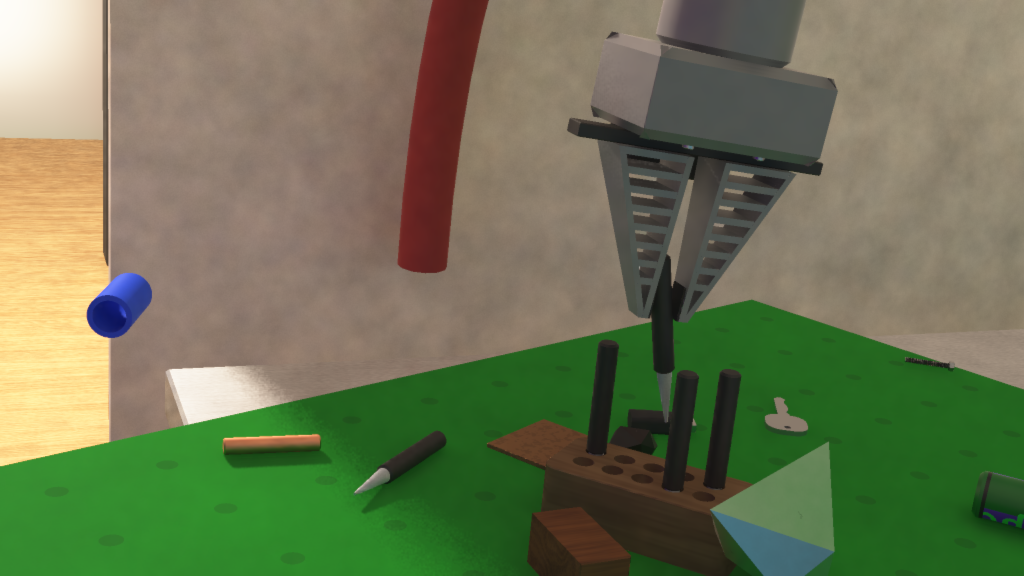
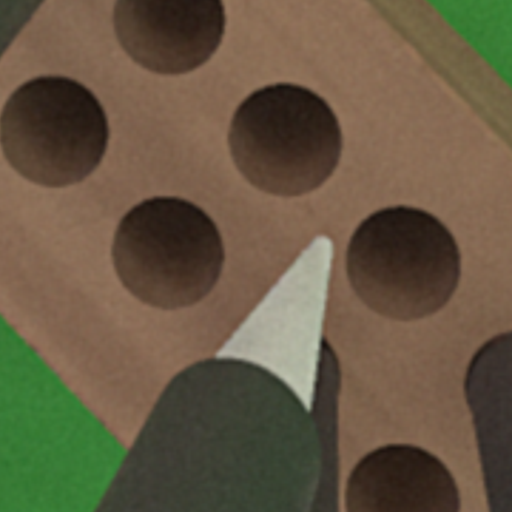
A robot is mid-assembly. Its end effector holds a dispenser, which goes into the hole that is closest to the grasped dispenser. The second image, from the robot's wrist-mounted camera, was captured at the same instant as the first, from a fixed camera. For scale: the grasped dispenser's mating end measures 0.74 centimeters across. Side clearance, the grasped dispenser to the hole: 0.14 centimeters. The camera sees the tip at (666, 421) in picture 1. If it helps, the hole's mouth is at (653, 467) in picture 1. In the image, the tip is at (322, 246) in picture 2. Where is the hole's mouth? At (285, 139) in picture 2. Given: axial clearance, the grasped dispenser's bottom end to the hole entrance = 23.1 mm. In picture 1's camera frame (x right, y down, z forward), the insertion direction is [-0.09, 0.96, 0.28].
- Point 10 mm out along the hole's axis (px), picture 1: (656, 448)
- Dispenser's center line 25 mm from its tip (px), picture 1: (664, 372)
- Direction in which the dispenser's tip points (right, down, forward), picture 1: [0.08, 0.94, 0.32]
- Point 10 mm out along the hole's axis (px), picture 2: (281, 182)
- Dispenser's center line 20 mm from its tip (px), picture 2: (261, 384)
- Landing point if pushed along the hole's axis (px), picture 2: (323, 136)
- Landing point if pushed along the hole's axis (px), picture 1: (660, 467)

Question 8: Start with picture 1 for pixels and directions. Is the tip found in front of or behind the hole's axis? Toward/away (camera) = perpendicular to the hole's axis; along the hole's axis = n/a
Behind

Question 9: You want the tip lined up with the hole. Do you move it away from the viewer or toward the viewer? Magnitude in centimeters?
Toward, 0.20 cm

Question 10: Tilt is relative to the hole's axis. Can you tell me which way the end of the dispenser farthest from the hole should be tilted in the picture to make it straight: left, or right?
Right

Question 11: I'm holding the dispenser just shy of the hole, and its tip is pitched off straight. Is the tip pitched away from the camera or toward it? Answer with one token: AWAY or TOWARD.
AWAY

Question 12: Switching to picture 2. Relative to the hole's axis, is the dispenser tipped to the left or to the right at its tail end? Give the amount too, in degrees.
Left, 10°

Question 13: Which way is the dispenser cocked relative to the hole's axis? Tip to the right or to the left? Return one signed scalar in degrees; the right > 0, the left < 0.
+10

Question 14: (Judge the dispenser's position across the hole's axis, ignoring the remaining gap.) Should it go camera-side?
No.

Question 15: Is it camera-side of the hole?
Yes.
